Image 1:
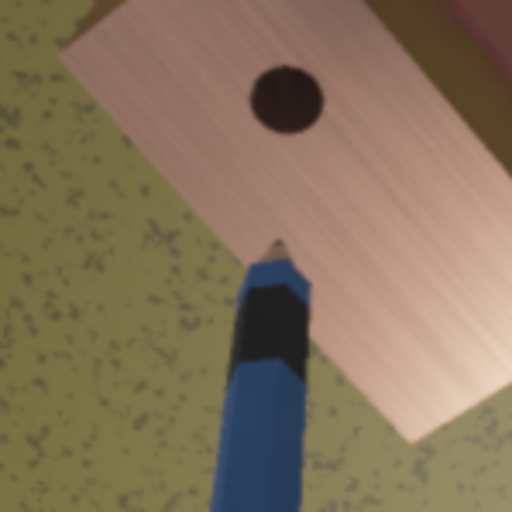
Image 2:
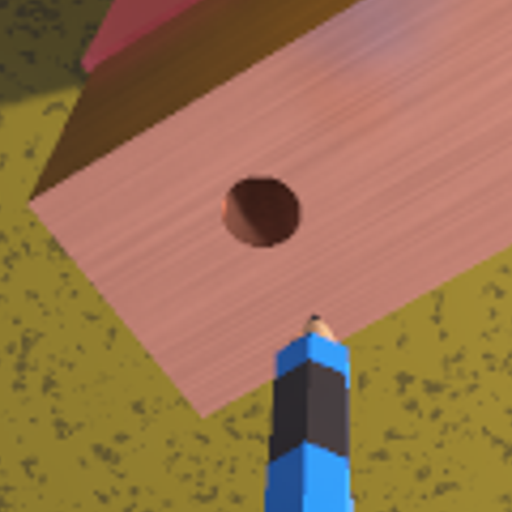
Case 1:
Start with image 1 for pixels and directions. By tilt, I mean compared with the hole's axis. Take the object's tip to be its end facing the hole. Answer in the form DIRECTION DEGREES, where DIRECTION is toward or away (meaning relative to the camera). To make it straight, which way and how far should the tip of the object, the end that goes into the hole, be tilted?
away 2
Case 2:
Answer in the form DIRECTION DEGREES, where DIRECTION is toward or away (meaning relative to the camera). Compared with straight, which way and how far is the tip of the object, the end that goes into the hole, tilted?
toward 2
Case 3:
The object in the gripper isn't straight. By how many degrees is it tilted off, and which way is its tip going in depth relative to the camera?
2°, tip toward the camera
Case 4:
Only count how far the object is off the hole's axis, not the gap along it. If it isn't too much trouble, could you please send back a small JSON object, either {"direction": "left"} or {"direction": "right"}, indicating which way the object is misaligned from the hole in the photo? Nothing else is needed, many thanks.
{"direction": "right"}
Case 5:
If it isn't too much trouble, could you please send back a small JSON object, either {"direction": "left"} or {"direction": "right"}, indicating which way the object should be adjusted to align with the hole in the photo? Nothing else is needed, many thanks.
{"direction": "left"}
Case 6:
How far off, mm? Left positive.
-3.1 mm
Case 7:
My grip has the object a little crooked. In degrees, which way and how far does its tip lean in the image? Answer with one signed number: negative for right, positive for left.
4°
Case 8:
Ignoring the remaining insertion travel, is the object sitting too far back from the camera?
Yes.
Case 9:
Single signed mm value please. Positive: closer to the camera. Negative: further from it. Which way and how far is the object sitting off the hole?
-6.8
